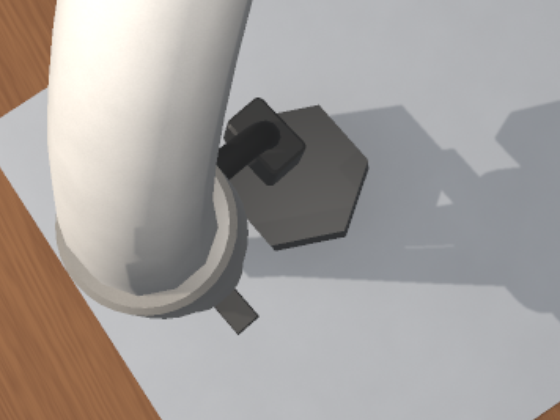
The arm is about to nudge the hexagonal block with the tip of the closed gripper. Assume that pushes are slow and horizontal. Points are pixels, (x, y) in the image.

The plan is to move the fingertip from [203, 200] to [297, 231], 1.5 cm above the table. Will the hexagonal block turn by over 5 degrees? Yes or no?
Yes
